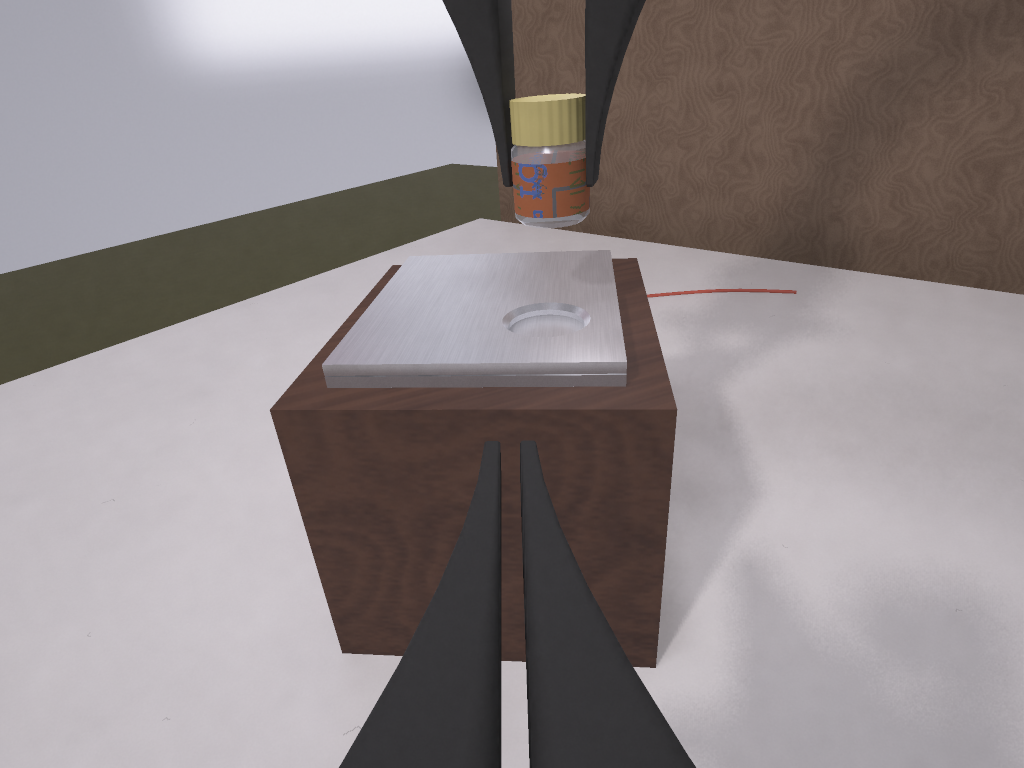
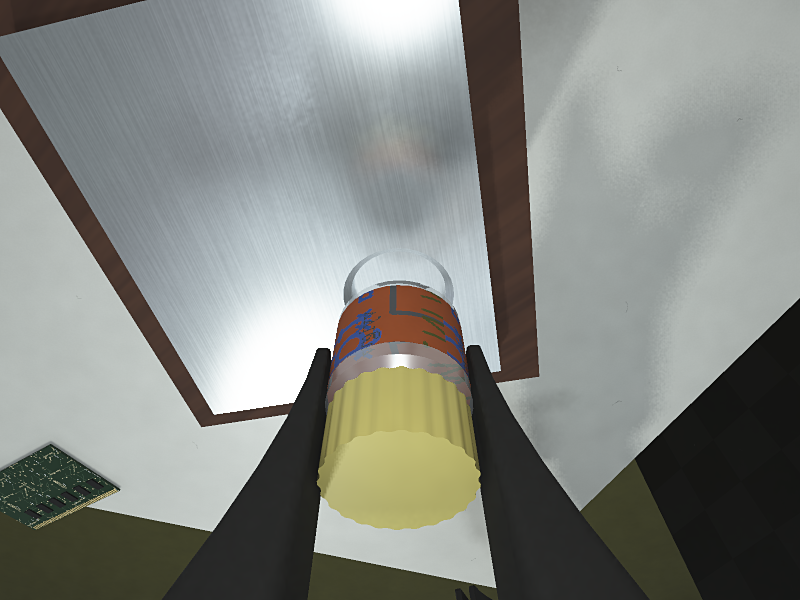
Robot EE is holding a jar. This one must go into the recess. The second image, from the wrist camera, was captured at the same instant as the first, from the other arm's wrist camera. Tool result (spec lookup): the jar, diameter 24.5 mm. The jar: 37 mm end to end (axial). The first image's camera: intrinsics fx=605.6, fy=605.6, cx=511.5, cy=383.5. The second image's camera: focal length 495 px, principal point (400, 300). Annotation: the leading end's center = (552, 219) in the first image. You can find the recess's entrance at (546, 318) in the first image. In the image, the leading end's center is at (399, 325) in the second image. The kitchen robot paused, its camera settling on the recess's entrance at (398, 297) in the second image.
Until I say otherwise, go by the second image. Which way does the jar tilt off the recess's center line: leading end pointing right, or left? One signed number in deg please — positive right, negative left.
1
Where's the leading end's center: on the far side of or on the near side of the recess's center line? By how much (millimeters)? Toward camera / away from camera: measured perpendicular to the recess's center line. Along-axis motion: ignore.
Near side, 13.1 mm
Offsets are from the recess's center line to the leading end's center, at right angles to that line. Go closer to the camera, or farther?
Farther.
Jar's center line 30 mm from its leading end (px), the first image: (548, 121)
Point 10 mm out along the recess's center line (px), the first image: (545, 290)
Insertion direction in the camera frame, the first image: [0.06, 0.87, 0.48]
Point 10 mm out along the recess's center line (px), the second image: (398, 319)
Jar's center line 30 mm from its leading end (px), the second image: (399, 446)
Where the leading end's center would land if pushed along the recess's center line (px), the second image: (398, 254)
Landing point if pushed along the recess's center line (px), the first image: (555, 304)
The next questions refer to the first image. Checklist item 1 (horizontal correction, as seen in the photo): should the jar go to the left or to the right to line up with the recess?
Left
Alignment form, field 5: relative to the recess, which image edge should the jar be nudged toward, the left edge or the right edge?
Left edge
